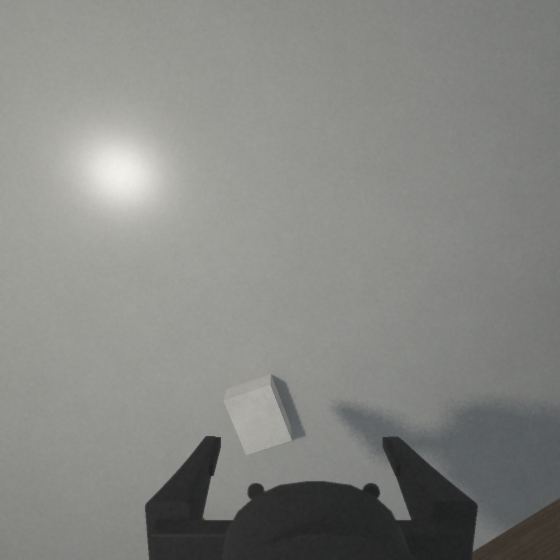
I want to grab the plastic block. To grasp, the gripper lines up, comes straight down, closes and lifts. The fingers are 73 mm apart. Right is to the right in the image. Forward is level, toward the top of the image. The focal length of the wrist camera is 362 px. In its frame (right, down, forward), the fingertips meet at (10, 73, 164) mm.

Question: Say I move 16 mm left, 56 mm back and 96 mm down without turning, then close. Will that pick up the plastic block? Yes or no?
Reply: Yes

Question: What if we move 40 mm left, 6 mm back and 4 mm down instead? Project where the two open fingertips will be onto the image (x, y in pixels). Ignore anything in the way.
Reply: (136, 447) and (292, 447)

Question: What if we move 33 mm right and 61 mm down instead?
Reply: (289, 380) and (407, 380)

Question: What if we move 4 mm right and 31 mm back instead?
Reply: (232, 499) and (387, 500)

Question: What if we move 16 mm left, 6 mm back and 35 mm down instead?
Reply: (202, 411) and (334, 411)

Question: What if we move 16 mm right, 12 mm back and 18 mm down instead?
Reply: (259, 439) and (402, 439)

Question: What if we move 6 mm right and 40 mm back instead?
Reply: (237, 516) and (391, 516)

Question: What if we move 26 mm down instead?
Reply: (229, 409) and (368, 410)

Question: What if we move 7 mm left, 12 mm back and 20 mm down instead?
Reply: (214, 438) and (356, 438)
